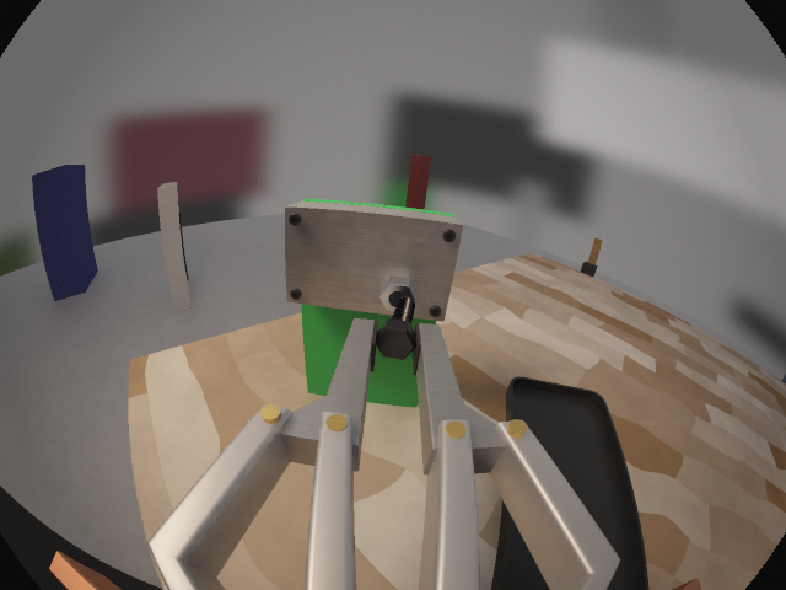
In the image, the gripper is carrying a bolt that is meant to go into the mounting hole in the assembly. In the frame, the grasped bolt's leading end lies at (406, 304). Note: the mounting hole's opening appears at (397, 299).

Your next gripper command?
Tilt the bolt's tail end 7° right and 2° farther from the camera, pivoting on its tip. Shift the bolt 3.9 mm left. Then guide it straight in.
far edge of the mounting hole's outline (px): (397, 307)
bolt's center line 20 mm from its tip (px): (399, 327)
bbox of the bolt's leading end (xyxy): [397, 296, 415, 312]
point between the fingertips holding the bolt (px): (395, 335)
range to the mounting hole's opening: 12.7 cm
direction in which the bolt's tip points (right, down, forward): [0.16, -0.38, 0.91]
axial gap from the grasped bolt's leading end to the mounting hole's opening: 4.0 mm
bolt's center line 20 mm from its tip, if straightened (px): (405, 329)
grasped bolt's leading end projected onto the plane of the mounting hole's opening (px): (406, 300)
